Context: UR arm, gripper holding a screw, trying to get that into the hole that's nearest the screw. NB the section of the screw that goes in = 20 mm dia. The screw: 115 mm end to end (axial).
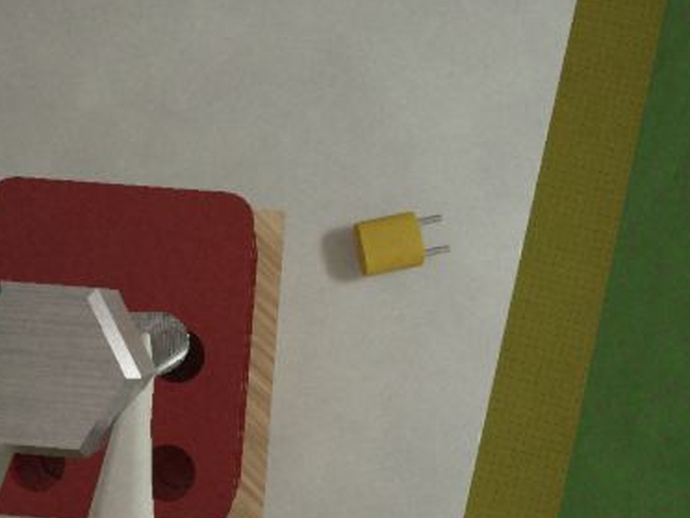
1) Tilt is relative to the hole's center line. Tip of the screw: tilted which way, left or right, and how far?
2° to the right

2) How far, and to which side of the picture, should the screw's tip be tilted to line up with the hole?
2° to the left

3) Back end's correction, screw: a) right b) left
a

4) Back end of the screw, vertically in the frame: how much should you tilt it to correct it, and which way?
6°, up

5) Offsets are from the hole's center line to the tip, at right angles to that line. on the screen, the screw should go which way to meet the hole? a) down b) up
a

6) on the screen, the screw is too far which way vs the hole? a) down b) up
b
